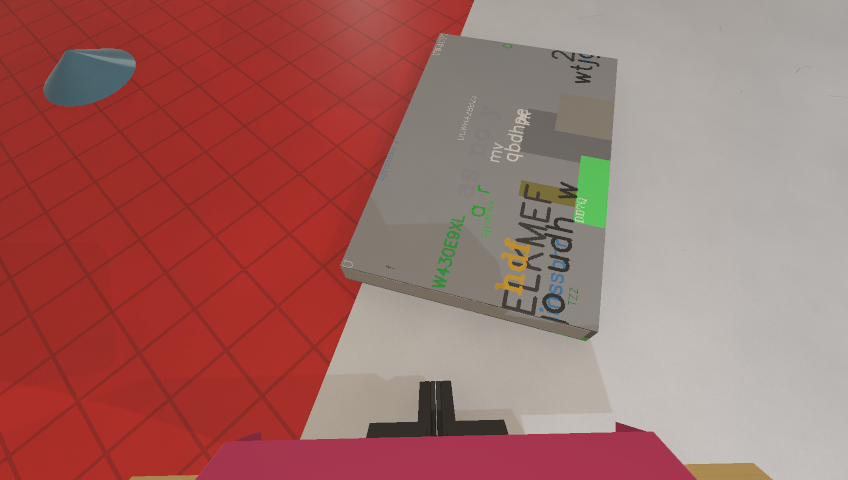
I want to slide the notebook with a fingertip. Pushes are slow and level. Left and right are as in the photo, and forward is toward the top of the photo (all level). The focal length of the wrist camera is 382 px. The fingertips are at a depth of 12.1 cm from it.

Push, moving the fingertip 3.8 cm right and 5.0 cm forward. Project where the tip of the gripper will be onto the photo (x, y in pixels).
[533, 258]

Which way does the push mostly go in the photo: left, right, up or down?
up

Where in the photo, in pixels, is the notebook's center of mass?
[498, 155]

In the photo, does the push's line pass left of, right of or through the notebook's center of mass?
Right of it

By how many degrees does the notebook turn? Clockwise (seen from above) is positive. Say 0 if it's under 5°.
-12

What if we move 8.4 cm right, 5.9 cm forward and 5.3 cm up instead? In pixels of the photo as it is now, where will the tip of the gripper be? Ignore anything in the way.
[751, 138]

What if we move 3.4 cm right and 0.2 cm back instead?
[546, 409]
